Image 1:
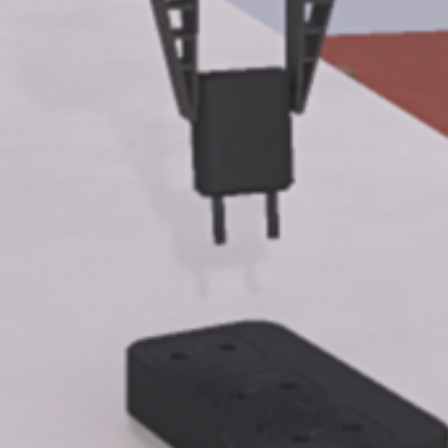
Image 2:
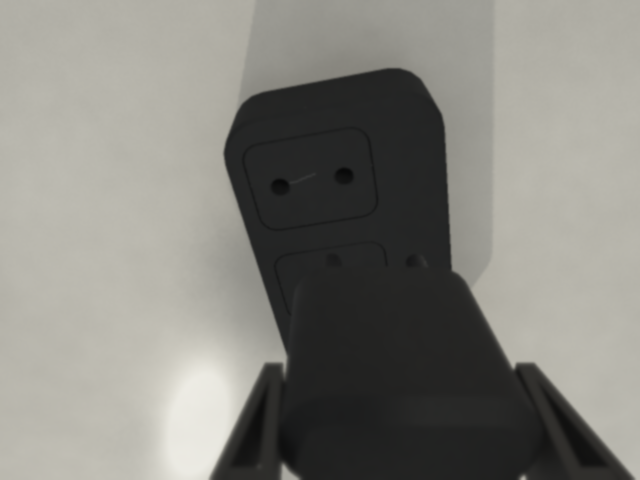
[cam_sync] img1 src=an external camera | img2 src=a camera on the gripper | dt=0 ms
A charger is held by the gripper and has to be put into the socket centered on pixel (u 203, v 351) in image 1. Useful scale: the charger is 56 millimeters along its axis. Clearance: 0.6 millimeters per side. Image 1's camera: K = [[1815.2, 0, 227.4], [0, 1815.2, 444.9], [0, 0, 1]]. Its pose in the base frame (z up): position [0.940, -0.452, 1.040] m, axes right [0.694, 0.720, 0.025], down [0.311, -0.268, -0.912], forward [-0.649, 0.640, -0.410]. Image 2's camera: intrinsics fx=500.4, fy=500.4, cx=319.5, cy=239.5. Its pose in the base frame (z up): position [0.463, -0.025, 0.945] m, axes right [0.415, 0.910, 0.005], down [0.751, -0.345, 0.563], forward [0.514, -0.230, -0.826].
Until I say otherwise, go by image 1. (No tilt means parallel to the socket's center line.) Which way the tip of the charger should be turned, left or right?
It should be turned to the left.

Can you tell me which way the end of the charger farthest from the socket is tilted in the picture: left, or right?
Left

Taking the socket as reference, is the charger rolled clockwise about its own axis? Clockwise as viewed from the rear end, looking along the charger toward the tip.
yes

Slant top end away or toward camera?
toward

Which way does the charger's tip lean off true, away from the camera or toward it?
Toward

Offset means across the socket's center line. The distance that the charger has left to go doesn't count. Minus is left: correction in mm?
-14 mm

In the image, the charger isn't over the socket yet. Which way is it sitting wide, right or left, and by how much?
Right, 14 mm

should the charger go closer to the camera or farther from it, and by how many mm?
closer to the camera, 4 mm

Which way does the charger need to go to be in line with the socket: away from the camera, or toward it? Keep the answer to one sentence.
It needs to go toward the camera.
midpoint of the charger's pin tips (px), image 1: (246, 241)
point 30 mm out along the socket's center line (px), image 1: (205, 267)
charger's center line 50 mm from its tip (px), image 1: (239, 89)
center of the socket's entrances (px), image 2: (312, 182)
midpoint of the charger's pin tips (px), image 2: (373, 261)
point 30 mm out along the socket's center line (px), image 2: (311, 240)
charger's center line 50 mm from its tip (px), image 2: (405, 421)
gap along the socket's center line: 38 mm
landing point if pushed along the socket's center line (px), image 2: (361, 183)
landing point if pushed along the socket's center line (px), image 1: (243, 347)
